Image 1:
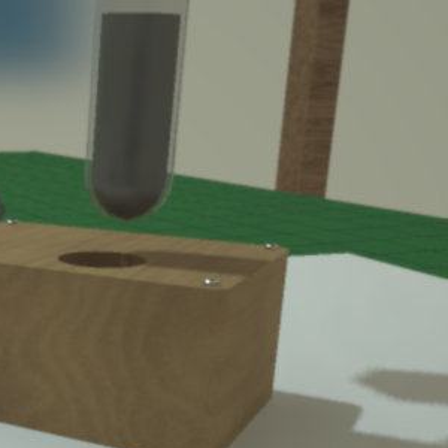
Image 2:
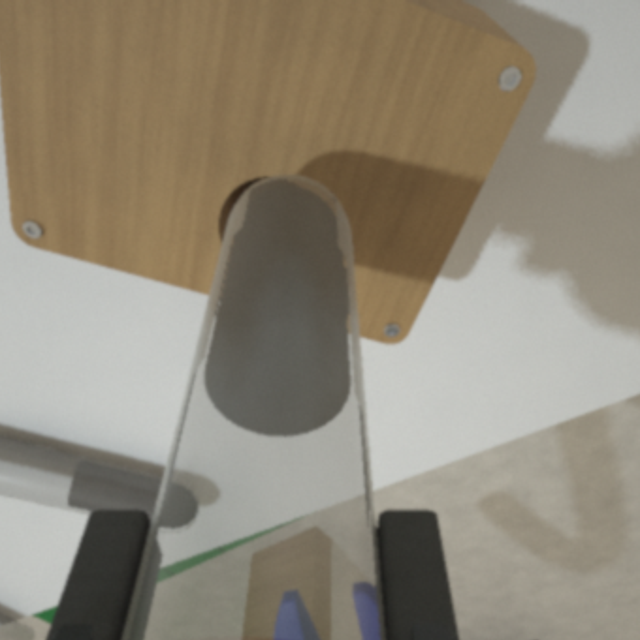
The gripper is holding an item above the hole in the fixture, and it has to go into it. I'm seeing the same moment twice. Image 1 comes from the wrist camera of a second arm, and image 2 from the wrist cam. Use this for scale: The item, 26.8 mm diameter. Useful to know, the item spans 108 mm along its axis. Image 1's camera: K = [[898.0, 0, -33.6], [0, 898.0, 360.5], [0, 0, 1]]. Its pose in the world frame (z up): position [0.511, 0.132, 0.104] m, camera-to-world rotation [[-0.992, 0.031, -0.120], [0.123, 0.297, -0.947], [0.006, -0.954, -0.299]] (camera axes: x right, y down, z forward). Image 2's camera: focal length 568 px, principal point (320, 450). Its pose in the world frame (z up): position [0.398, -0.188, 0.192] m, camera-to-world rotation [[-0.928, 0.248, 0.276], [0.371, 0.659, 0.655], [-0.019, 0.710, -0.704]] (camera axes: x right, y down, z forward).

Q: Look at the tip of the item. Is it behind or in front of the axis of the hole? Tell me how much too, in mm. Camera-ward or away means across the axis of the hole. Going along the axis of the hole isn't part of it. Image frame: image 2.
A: in front, 9.8 mm

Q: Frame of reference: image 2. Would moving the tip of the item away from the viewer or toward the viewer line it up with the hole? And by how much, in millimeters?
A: away, 9.8 mm

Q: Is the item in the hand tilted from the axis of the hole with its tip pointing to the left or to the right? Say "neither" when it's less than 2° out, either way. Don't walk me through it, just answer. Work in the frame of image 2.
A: neither

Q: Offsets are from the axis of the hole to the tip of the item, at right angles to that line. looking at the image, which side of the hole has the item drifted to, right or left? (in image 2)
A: right

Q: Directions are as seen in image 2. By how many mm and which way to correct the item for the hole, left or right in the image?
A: 3.9 mm left

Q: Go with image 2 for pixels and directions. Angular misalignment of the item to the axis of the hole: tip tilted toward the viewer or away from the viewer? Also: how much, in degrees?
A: toward, 0.8°

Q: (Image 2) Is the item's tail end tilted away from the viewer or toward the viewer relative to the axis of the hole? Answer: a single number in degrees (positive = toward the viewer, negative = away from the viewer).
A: -0.8
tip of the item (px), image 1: (125, 219)
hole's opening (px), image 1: (101, 259)
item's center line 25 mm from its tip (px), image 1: (131, 137)
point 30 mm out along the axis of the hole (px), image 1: (106, 160)
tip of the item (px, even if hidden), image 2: (291, 216)
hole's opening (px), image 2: (272, 232)
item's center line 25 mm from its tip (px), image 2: (286, 271)
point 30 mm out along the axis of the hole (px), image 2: (261, 293)
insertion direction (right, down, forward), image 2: [0.02, -0.71, 0.70]
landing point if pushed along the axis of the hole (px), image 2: (293, 197)
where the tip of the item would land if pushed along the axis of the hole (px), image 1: (123, 255)
